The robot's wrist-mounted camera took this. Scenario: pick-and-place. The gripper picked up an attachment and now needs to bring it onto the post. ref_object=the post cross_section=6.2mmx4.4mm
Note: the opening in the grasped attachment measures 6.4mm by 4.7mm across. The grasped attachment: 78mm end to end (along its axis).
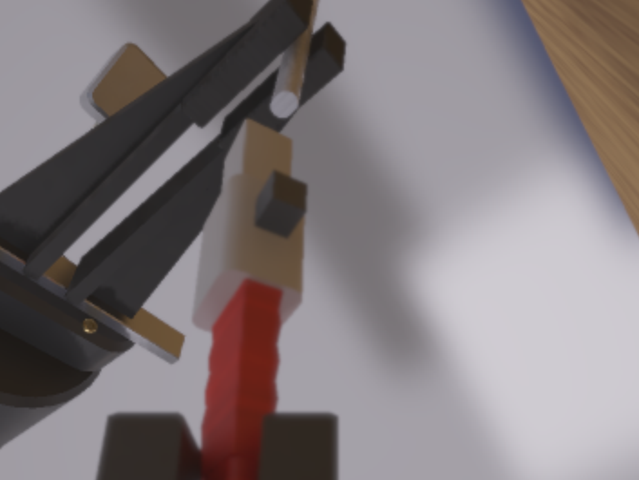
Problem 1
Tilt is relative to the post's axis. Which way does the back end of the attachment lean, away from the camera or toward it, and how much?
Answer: Away from the camera, 4 degrees.
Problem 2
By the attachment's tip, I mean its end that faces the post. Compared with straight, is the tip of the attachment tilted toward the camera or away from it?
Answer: The tip is tilted 4° toward the camera.
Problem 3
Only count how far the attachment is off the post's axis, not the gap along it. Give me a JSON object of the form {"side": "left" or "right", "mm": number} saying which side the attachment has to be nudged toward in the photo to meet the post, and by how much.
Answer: {"side": "right", "mm": 2.8}
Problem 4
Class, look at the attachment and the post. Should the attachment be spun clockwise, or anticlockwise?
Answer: clockwise
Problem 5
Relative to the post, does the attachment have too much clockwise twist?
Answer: No.
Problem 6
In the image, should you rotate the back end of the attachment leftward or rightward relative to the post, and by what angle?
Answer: Leftward, 6°
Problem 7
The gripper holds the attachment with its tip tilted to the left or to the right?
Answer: The tip is tilted to the left.
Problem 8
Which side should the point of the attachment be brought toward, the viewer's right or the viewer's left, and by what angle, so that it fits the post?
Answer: The viewer's right, 6°
